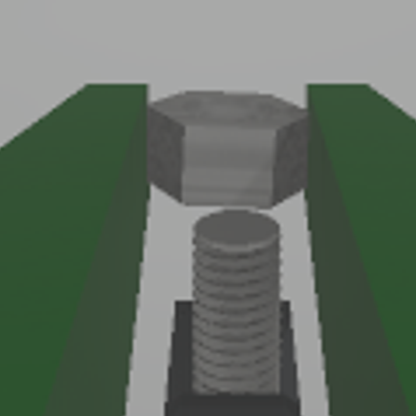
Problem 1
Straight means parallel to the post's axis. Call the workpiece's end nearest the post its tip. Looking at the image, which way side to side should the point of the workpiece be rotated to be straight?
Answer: Right
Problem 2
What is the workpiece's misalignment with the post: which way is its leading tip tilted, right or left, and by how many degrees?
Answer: Left, 3 degrees
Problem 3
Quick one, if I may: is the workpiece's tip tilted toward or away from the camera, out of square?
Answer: Toward
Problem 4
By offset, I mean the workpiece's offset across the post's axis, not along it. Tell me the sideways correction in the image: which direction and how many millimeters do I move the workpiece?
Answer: Right, 1.2 mm
